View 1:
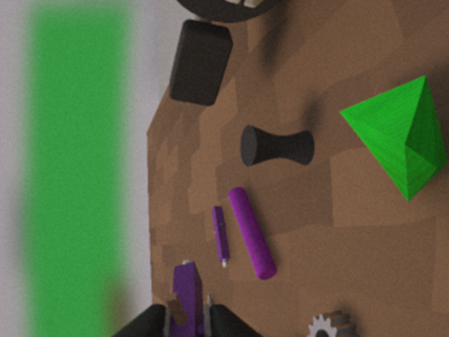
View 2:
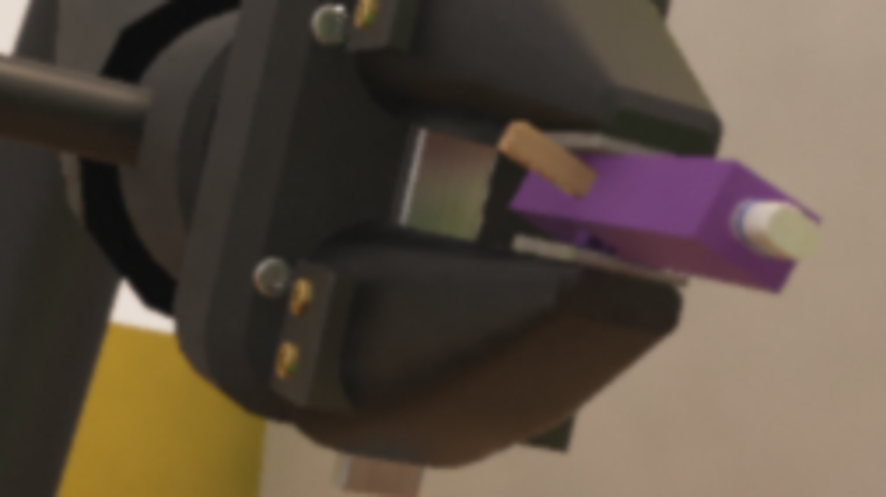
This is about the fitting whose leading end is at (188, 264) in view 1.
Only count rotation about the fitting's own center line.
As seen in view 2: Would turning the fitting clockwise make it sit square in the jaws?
no
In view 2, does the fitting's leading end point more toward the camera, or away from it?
toward
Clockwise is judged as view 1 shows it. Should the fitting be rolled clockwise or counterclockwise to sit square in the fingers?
clockwise
